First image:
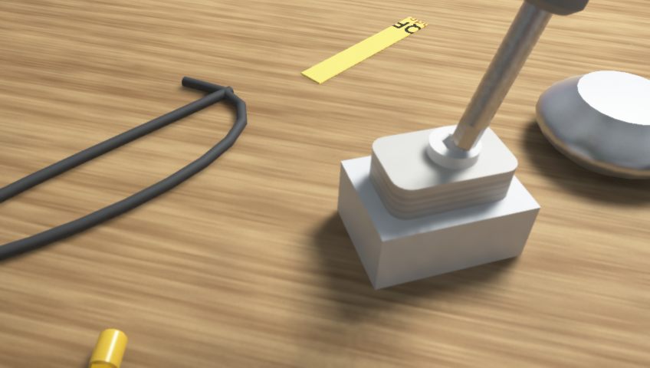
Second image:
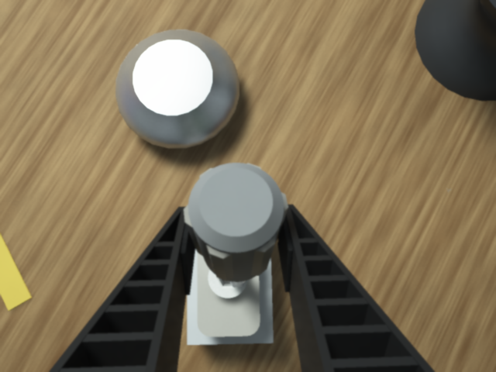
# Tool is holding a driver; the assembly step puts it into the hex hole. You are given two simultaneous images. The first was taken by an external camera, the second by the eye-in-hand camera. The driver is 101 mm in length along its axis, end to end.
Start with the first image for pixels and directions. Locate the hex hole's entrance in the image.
(455, 142)
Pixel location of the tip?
(462, 143)
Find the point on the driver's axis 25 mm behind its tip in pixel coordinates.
(494, 85)
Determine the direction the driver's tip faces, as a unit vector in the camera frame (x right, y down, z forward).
[-0.30, 0.74, 0.60]
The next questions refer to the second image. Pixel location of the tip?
(237, 278)
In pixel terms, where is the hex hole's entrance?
(228, 277)
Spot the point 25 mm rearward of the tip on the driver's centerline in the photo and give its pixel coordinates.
(237, 267)
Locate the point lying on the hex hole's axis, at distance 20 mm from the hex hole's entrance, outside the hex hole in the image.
(225, 281)
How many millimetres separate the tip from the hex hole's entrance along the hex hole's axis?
2.9 mm
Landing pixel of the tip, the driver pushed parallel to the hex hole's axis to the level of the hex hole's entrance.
(237, 277)
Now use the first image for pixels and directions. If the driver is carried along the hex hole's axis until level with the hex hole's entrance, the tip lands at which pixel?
(460, 149)
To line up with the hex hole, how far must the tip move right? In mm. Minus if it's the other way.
-2.6
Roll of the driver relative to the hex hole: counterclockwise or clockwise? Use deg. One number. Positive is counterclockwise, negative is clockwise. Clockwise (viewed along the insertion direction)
0
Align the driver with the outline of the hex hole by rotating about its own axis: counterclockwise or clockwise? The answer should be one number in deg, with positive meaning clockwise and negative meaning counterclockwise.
0
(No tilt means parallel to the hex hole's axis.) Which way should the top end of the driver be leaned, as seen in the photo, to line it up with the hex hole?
Left
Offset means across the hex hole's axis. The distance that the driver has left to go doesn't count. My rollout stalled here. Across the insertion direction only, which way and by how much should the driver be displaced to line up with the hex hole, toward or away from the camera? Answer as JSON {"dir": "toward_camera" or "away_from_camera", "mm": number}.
{"dir": "away_from_camera", "mm": 4.0}
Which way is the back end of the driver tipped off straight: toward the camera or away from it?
The back end is tipped away from the camera.
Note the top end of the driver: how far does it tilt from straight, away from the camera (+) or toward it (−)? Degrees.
8°
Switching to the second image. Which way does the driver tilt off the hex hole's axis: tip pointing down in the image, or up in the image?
down
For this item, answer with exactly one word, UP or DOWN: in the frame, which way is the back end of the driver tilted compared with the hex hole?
UP
